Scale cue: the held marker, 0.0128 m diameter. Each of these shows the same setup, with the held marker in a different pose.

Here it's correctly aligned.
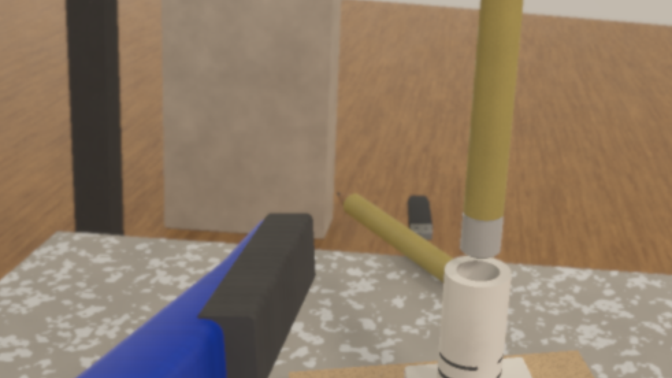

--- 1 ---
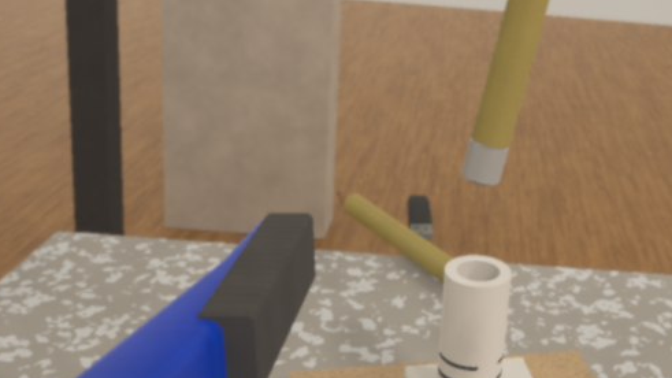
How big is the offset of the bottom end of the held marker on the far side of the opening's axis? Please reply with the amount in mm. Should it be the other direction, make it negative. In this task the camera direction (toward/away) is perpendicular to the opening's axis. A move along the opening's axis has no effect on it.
+11

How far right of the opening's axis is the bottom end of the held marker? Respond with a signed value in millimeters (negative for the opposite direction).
-2

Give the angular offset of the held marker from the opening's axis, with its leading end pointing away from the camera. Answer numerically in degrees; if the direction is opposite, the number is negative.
-3
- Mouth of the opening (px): (478, 270)

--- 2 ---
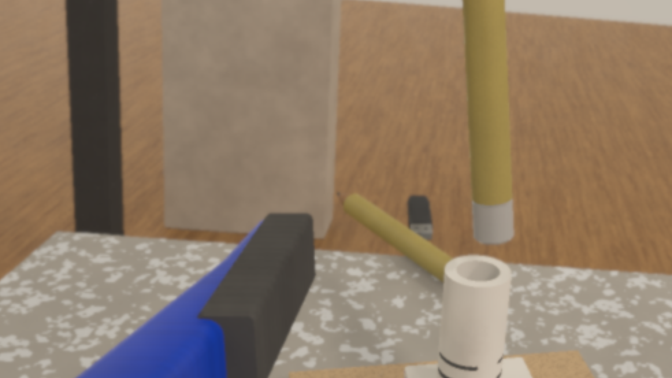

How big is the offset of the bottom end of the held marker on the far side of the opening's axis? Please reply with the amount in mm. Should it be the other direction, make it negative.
+1

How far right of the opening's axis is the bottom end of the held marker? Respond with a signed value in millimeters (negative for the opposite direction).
+4

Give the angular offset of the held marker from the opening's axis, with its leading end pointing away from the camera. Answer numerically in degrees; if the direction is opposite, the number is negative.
-3
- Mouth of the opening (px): (478, 270)

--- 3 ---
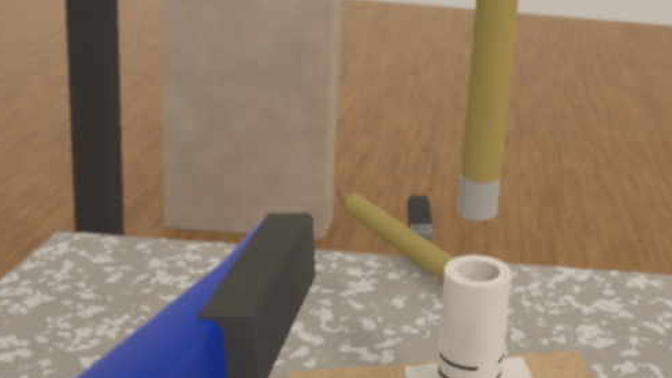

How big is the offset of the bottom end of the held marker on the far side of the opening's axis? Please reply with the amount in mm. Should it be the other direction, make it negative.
+5

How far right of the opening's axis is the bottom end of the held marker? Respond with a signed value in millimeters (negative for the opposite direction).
-2

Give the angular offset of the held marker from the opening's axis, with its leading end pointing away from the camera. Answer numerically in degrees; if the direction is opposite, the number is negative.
0
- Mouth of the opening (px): (478, 270)

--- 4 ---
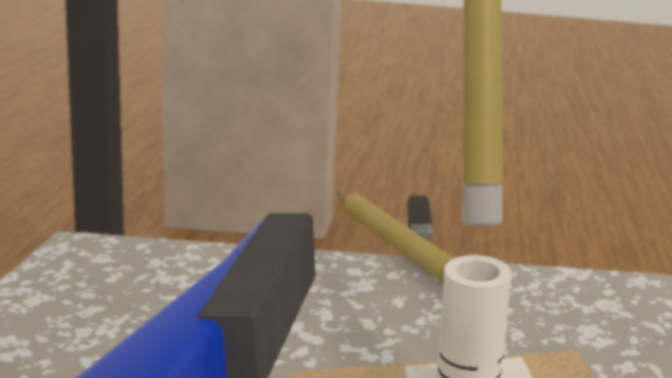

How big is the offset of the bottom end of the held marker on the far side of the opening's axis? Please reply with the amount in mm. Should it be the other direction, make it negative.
+8

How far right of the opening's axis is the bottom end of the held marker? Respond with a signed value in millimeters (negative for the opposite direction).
0

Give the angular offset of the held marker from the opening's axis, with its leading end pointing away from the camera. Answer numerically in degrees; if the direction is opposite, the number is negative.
-19
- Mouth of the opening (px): (478, 270)

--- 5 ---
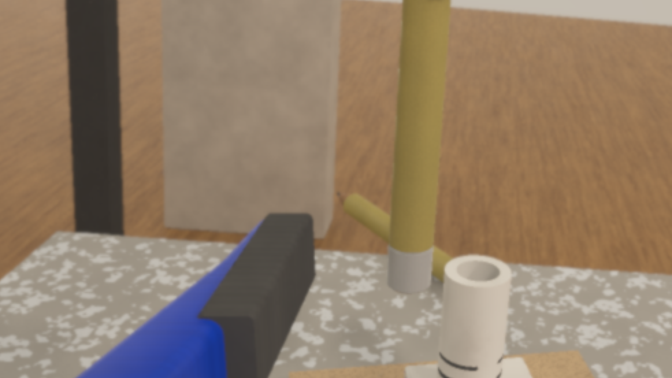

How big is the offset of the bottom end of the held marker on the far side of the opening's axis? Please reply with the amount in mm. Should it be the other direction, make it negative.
-23

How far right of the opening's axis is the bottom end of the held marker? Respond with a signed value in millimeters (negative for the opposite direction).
-21

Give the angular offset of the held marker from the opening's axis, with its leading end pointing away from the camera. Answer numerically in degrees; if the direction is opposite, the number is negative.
0
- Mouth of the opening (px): (478, 270)

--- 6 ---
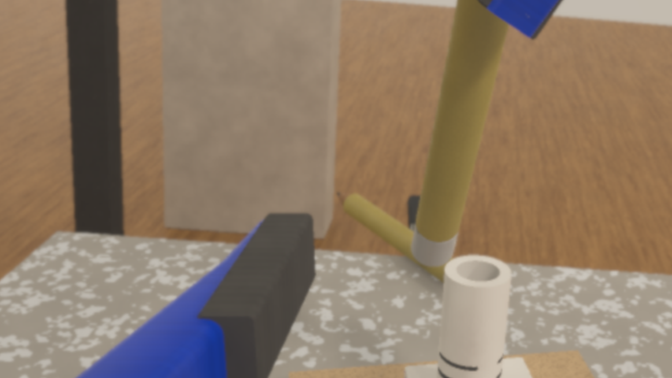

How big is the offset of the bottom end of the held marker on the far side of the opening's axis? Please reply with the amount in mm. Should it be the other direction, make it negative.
-12

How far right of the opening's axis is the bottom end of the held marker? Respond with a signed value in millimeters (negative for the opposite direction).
-15

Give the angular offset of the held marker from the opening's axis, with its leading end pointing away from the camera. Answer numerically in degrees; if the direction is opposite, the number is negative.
+29
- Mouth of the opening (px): (478, 270)

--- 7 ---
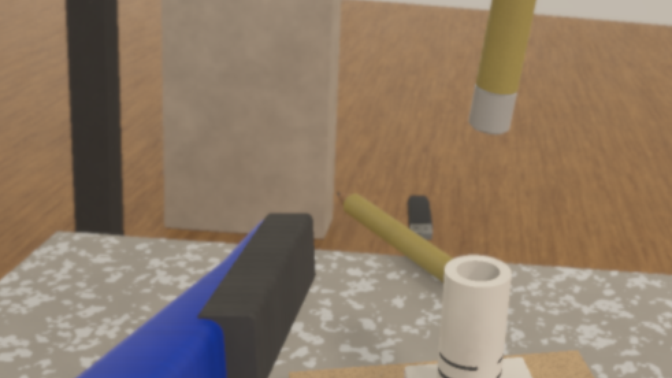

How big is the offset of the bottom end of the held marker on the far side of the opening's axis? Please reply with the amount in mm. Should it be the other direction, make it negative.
-2

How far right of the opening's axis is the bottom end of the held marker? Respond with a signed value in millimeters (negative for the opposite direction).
-1

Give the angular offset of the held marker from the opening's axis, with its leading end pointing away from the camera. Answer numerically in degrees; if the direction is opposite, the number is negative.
+4
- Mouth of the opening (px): (478, 270)
